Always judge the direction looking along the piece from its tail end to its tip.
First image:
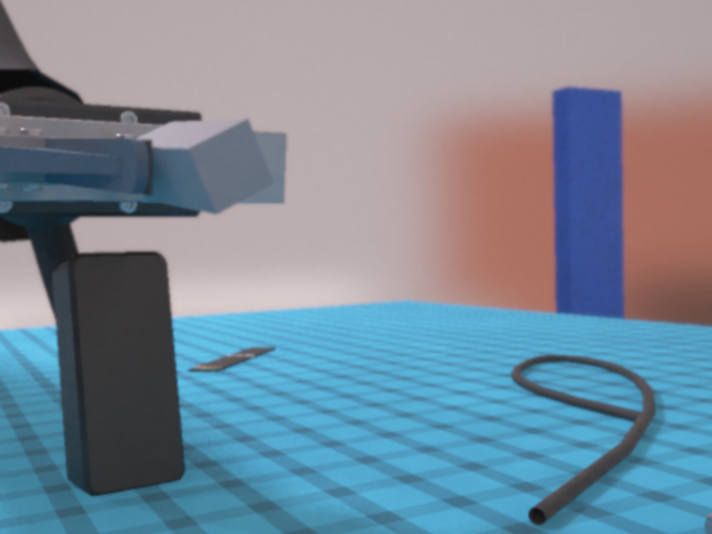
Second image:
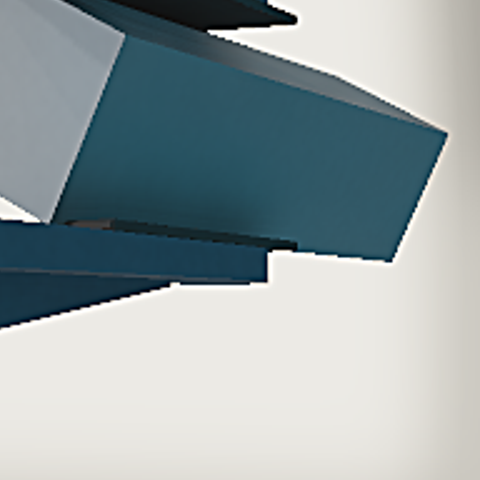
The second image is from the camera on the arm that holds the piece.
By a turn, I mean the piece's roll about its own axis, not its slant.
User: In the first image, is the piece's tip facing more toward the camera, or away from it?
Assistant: toward
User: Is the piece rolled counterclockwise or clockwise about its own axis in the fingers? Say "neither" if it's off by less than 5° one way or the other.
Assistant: clockwise
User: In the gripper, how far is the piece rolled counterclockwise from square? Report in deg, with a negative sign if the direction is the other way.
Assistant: -27
